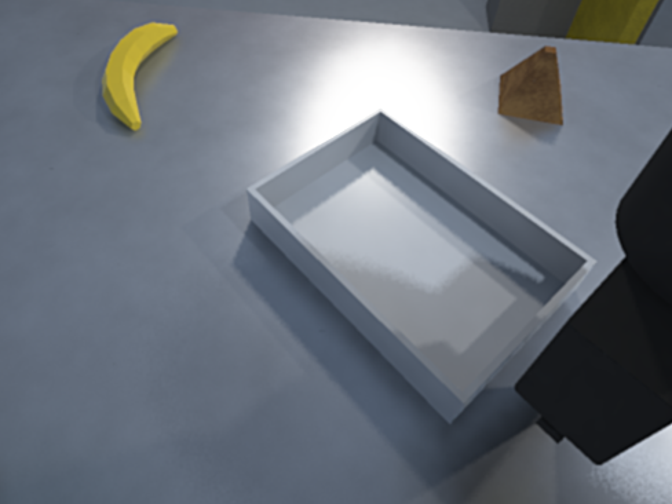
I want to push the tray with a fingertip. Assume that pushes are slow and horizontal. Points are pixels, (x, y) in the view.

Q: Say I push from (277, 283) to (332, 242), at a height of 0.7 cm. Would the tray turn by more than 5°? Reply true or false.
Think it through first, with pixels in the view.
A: In the view, it goes mostly right.
The center of mass is at (408, 244).
The push's line passes above the center of mass.
Pushing right, above the center of mass, turns it clockwise.
Answer: true
